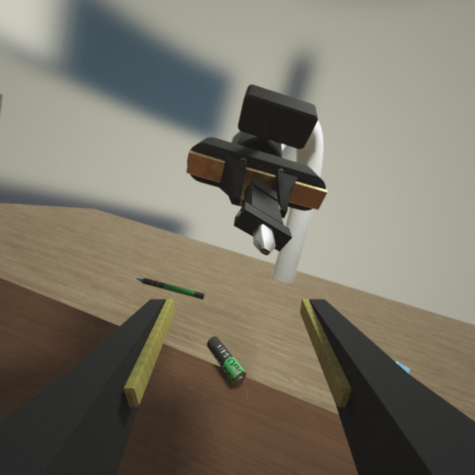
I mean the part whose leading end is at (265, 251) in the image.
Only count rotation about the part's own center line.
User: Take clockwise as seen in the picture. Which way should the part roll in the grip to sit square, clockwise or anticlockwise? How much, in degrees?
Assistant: 17 degrees anticlockwise
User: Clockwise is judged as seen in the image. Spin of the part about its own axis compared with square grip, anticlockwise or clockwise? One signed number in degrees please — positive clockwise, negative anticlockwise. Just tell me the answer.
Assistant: 17
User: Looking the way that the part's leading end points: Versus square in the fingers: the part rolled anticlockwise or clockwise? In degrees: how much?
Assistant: 17 degrees anticlockwise
